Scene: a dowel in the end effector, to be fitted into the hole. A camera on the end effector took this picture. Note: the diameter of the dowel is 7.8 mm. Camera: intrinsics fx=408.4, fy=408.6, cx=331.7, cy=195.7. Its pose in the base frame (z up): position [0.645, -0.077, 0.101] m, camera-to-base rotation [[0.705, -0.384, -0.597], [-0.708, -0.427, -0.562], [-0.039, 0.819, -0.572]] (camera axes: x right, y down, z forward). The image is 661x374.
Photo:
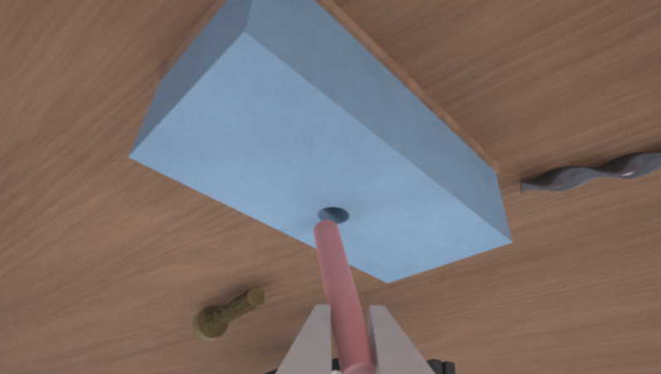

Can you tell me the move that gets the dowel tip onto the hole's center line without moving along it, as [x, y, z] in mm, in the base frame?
[2.2, -0.8, 0.0]

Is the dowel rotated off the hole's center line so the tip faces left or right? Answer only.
Left

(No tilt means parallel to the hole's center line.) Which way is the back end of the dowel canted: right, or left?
It's canted right.

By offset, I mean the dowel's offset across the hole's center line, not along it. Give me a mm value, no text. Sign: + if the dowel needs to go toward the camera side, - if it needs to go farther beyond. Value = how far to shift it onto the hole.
1.1

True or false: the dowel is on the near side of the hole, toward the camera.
False

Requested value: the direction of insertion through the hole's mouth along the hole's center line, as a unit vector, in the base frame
[0.00, 0.00, -1.00]

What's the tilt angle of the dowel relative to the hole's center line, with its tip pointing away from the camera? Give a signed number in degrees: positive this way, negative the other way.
21
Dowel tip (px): (325, 230)
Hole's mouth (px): (333, 215)
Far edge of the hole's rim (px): (332, 224)
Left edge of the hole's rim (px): (317, 214)
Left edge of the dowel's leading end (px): (313, 231)
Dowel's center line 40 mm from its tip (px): (352, 342)
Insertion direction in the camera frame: [0.04, -0.82, 0.57]
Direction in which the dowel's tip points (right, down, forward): [-0.16, -0.56, 0.81]
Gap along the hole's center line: 4.6 mm
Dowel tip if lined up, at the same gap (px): (332, 228)
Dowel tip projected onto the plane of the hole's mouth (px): (326, 217)
